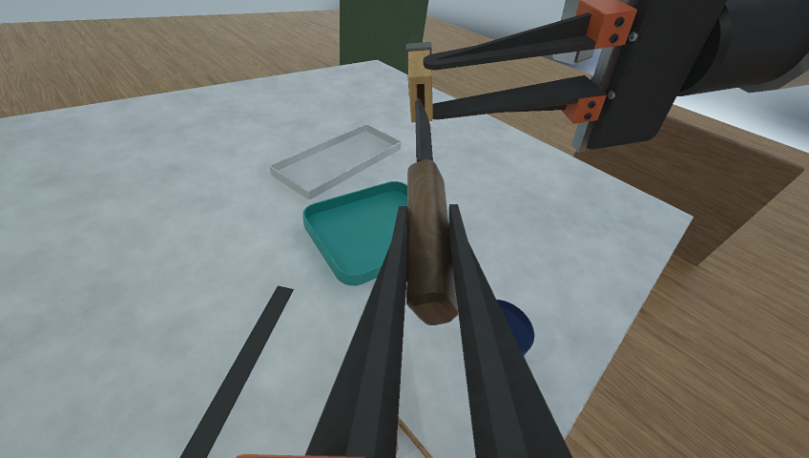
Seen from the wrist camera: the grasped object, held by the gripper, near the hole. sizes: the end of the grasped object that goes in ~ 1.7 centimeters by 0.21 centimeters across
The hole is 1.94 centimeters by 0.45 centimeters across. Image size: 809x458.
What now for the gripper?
Turn the grasped object 21 deg clockwise, as seen from its back end. Then push it straight in.

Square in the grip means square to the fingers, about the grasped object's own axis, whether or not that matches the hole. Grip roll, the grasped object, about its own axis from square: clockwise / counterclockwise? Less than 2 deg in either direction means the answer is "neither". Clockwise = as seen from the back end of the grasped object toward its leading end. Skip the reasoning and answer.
counterclockwise

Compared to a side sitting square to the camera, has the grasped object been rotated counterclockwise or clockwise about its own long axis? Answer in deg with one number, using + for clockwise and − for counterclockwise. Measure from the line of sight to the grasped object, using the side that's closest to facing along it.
-20
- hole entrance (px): [421, 100]
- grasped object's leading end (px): [422, 106]
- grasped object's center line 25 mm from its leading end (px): [423, 130]
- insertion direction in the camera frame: [0.02, -0.74, 0.67]
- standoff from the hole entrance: 9.0 mm
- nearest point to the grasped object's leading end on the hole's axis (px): [421, 108]
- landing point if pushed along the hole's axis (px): [422, 99]
